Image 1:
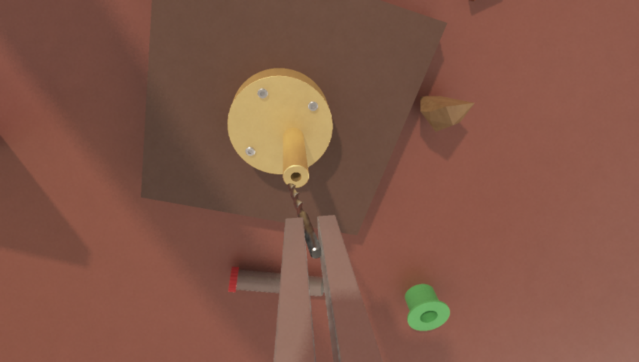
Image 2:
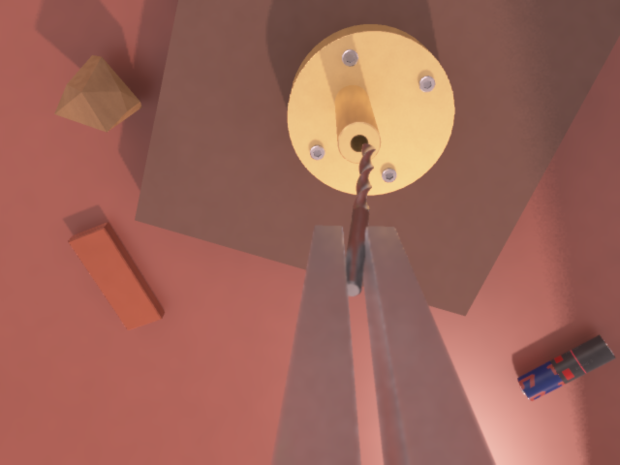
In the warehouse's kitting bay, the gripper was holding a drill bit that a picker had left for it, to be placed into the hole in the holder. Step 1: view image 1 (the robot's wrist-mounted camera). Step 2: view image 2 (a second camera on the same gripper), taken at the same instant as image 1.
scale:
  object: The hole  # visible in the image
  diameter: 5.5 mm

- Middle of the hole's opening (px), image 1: [296, 176]
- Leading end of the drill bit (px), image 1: [291, 185]
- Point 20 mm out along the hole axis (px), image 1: [297, 198]
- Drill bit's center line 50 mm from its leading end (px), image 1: [309, 235]
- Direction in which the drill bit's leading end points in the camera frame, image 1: [-0.21, -0.35, 0.91]
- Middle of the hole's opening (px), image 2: [359, 143]
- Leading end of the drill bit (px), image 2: [369, 147]
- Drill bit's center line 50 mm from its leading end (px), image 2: [356, 252]
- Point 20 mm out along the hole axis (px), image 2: [363, 166]
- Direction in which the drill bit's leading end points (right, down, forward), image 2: [0.15, -0.59, 0.79]
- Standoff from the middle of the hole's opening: 6.3 mm
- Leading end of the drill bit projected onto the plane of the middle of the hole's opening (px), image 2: [367, 140]
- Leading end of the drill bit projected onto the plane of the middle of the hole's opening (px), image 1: [291, 178]
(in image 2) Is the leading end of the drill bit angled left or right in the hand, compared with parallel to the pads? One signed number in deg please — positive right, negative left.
6.7
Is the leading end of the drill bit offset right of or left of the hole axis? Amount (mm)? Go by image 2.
Right, 2.6 mm
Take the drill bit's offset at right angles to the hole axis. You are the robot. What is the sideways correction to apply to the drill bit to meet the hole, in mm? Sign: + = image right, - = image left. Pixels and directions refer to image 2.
-2.6 mm
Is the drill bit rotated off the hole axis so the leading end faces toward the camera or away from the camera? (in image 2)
Toward
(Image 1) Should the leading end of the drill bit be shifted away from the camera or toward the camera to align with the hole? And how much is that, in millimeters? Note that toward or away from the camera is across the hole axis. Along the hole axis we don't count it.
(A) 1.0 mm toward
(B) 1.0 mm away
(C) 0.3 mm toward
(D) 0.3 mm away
A
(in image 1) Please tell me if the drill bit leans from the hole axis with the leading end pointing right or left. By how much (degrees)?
Left, 6.7°
